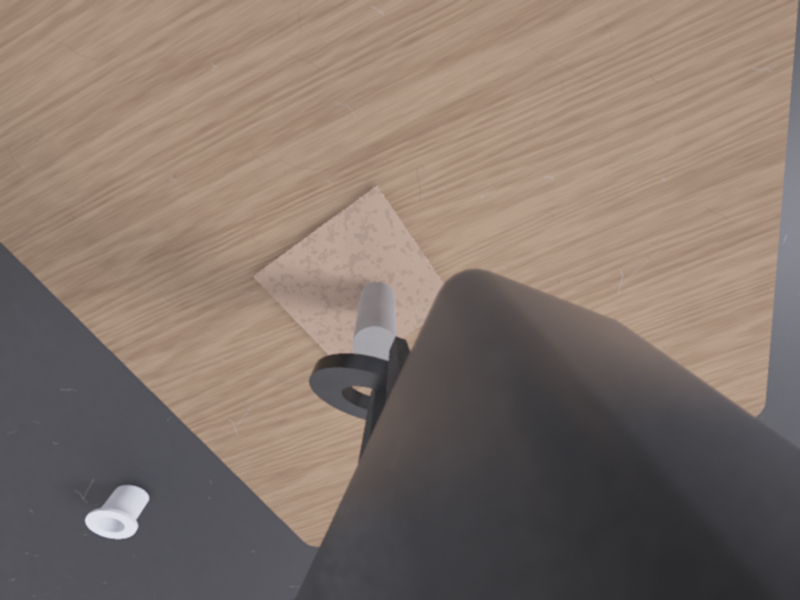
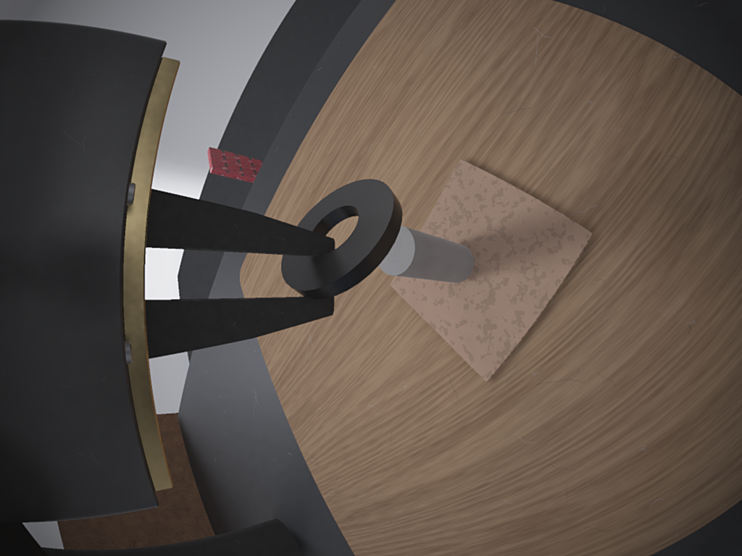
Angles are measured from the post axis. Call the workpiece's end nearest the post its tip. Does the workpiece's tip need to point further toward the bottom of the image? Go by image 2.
No
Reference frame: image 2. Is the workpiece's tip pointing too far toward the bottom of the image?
Yes
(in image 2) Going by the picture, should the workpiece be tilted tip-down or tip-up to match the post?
tip-up
